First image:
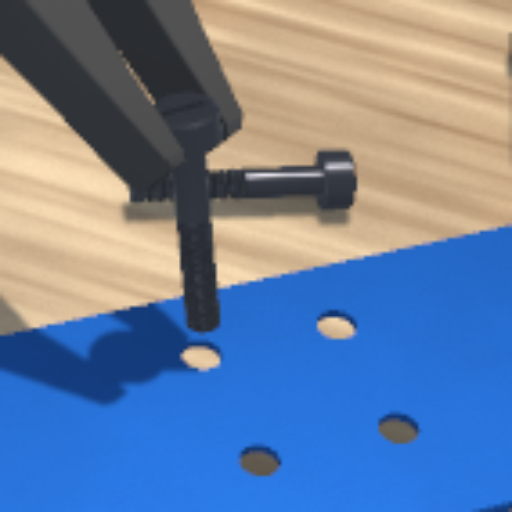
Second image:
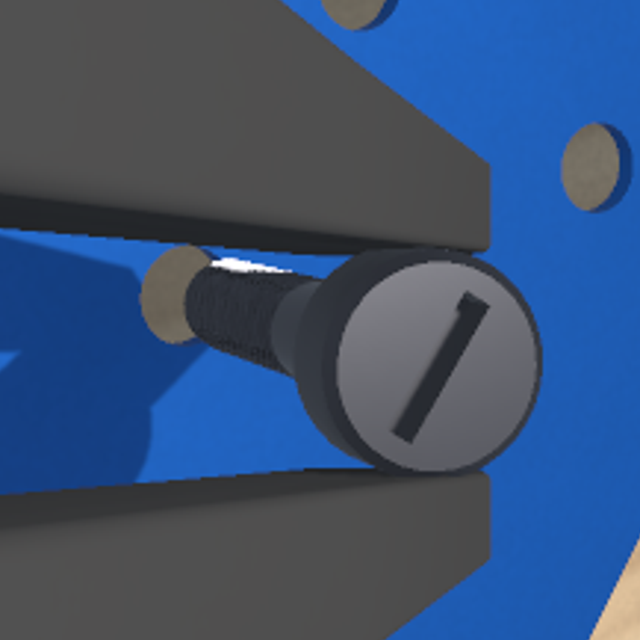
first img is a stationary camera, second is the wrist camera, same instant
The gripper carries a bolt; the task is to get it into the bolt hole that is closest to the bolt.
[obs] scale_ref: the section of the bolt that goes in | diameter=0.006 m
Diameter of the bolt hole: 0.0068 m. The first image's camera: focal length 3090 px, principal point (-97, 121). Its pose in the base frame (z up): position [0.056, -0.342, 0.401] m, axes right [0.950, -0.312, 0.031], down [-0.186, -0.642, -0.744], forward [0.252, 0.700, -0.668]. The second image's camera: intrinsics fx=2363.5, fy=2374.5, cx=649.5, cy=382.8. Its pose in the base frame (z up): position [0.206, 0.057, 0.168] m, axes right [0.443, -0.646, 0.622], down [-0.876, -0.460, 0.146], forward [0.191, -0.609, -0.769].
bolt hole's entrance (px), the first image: (201, 354)
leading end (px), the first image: (203, 323)
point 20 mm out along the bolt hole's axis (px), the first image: (213, 270)
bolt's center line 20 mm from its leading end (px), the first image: (194, 223)
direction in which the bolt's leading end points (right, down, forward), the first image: [0.12, 0.86, 0.50]
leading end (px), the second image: (227, 304)
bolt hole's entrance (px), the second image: (187, 295)
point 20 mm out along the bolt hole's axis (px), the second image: (342, 335)
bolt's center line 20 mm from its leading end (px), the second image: (313, 330)
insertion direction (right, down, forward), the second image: [-0.62, -0.15, 0.77]
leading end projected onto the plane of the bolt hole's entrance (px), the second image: (178, 292)
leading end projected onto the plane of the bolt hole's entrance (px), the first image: (199, 351)

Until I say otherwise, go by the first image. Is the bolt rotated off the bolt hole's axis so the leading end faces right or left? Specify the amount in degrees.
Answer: 10.8° right

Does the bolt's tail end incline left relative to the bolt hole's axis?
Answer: yes

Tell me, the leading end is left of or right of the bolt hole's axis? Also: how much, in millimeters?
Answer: 0.4 mm left

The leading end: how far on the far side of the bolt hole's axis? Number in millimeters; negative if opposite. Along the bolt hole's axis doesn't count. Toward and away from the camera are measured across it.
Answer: 0.6

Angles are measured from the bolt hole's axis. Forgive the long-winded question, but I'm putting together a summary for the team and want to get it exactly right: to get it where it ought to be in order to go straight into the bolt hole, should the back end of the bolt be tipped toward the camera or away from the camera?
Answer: Toward

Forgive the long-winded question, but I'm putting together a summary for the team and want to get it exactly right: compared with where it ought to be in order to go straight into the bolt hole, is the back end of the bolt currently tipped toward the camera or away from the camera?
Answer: Away
